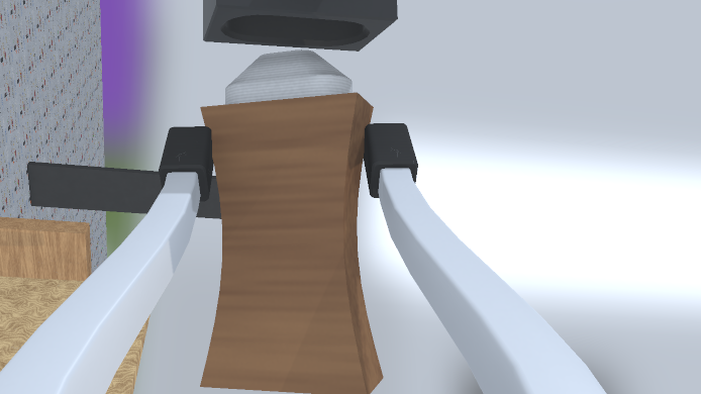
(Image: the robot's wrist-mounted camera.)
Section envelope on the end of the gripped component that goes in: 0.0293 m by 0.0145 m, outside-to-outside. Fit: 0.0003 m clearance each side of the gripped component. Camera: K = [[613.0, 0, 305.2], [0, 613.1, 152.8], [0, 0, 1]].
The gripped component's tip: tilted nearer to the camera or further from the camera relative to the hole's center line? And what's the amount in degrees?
0°
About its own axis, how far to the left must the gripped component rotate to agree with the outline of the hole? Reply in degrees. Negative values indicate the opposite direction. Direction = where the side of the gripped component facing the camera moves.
-34
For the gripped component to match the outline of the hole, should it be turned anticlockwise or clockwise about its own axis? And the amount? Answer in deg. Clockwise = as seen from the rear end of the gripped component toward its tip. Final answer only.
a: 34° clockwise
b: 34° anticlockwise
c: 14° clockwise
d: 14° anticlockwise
a
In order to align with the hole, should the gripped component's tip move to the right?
yes
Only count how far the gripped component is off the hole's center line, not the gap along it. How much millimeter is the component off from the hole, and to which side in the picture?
2.1 mm to the left
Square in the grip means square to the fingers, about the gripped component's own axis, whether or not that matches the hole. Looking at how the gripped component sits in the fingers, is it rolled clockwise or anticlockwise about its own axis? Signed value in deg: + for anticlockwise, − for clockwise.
19
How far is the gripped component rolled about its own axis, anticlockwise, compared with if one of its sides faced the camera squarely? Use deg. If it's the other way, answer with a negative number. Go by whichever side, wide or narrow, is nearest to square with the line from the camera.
19
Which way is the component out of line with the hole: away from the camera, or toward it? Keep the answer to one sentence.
It is out of line away from the camera.
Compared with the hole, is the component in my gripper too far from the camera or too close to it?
It's too far from the camera.
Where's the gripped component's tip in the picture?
(287,55)
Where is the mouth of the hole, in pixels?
(296,31)
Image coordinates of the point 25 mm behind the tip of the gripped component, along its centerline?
(289,165)
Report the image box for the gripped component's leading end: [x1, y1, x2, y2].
[259, 49, 315, 61]
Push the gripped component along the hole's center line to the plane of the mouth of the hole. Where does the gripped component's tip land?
(287,46)
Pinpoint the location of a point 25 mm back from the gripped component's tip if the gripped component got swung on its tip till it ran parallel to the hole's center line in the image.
(289,165)
